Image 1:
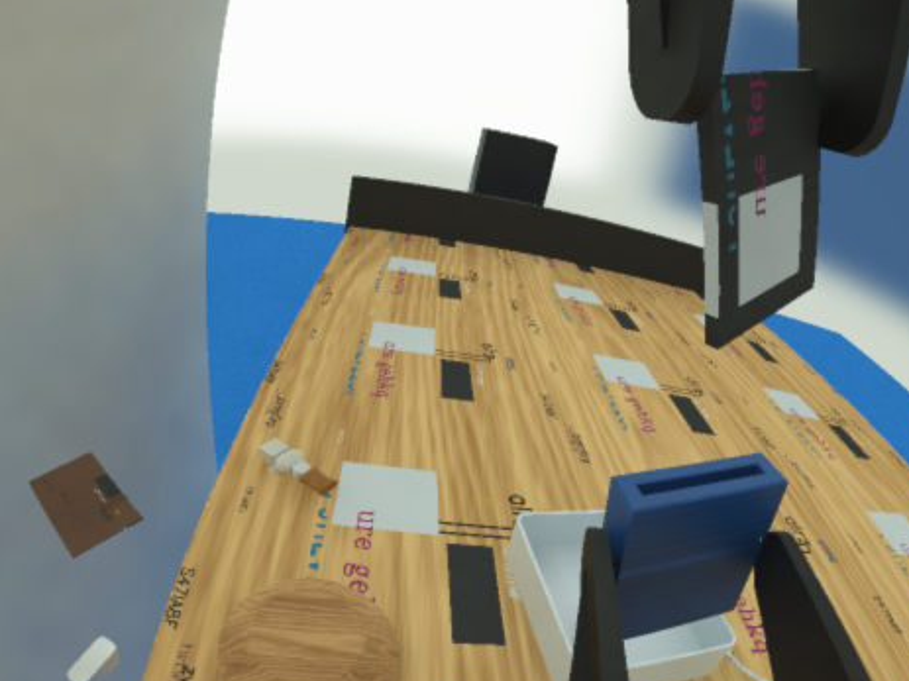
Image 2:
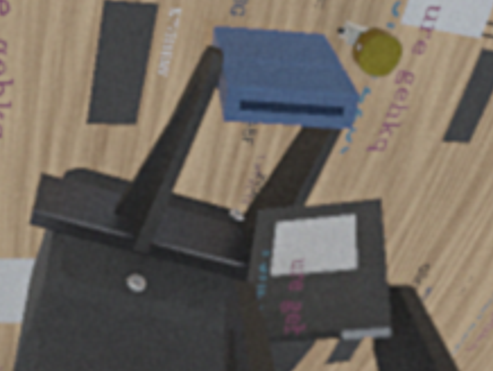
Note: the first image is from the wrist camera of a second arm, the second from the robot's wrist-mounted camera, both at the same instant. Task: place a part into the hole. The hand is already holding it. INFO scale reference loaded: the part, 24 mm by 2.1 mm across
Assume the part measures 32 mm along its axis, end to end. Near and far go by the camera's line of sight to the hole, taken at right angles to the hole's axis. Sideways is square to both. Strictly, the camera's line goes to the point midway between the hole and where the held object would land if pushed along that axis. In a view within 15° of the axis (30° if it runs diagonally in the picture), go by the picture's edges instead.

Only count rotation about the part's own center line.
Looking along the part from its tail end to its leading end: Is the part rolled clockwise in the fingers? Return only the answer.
No
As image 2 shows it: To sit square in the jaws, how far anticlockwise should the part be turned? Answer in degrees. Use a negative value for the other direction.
-20
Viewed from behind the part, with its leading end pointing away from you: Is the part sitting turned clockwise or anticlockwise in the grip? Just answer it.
Anticlockwise
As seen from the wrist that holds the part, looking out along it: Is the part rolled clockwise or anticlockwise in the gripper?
Anticlockwise
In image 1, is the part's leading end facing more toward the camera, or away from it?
Away
